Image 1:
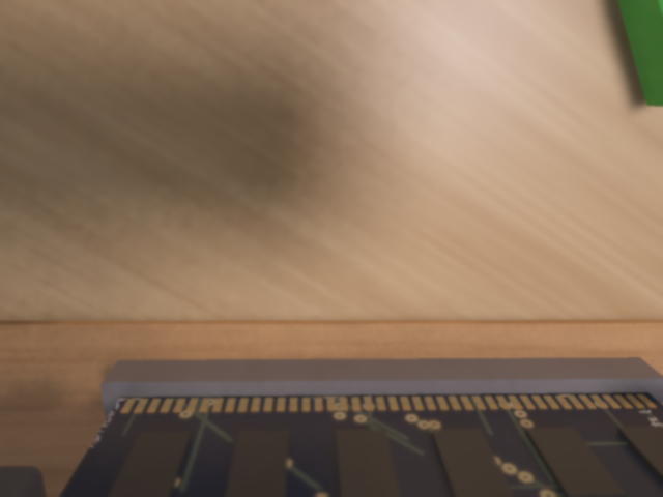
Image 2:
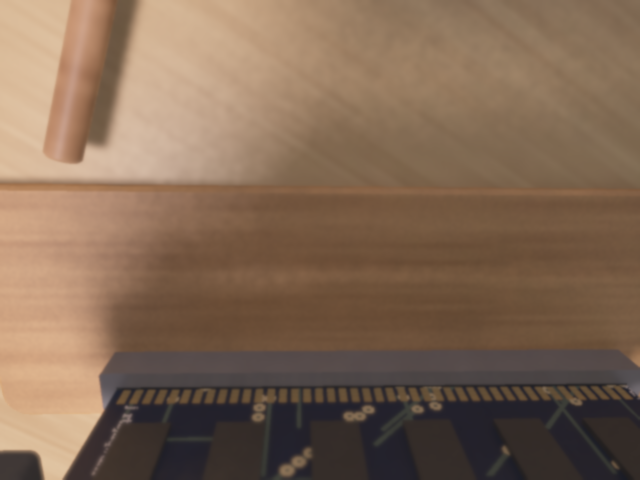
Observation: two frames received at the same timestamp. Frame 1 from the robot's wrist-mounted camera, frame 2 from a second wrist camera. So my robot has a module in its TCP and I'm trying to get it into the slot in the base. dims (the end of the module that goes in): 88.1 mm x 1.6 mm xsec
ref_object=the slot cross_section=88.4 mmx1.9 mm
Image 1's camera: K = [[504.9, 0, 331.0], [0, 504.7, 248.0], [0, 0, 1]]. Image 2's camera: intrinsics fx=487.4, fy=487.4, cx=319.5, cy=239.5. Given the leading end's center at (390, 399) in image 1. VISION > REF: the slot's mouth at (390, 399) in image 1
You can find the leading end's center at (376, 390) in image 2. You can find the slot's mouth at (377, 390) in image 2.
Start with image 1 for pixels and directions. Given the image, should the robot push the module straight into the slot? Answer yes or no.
Yes. It's lined up and straight, so push it straight in.
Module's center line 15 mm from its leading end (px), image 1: (406, 463)
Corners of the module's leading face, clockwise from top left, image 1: (133, 397), (637, 393), (635, 401), (134, 406)
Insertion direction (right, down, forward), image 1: [-0.04, -0.30, 0.95]
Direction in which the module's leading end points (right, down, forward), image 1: [-0.04, -0.30, 0.95]
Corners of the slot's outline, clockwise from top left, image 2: (127, 387), (616, 383), (614, 392), (128, 397)
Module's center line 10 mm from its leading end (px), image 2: (386, 430)
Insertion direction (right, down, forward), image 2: [-0.04, -0.30, 0.95]
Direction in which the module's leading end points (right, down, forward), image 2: [-0.04, -0.30, 0.95]
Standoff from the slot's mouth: 0.2 mm
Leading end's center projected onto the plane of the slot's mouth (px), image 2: (376, 390)
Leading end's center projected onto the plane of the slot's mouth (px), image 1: (390, 399)

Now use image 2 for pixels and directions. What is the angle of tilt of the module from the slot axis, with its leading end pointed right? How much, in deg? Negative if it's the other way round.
0
